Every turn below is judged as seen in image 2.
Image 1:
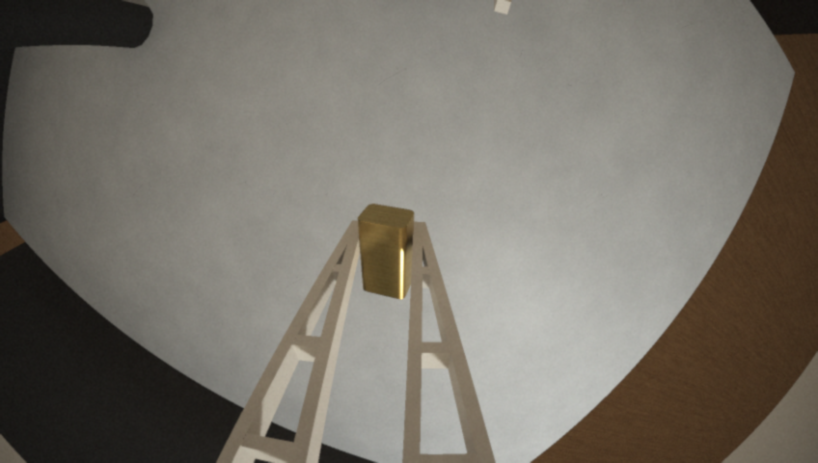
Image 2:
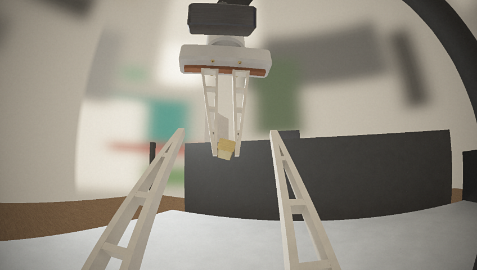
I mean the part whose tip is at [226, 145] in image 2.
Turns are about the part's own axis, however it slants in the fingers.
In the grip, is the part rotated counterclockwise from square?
No
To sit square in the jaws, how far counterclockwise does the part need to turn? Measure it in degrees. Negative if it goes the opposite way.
15
